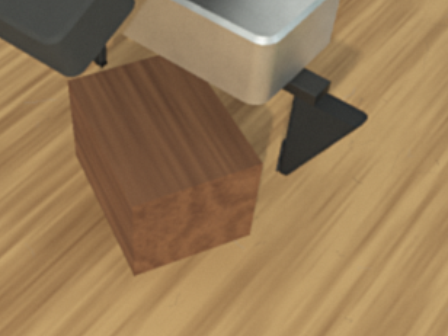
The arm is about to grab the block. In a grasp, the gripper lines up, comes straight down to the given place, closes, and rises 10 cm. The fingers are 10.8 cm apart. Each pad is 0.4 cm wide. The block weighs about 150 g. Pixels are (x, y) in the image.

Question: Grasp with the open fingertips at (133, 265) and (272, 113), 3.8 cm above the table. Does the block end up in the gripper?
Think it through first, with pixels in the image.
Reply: Way in: clear.
The fingers overlap it by 1.4 cm from their tips.
They meet a corner or a slope.
That's too steep for friction to hold.
Answer: No.
